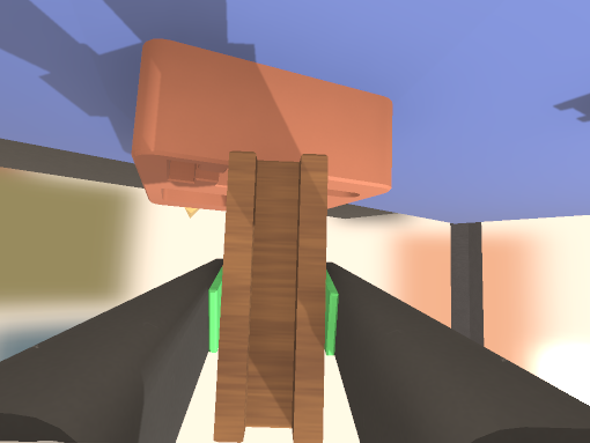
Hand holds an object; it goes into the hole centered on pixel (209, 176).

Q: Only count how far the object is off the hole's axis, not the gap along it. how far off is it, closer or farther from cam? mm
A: closer, 27 mm

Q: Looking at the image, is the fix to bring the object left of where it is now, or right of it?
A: The fix is to bring it left.

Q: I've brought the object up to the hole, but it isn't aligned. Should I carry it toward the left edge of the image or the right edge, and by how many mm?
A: The left edge, 25 mm

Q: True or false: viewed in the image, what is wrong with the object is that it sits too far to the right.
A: True
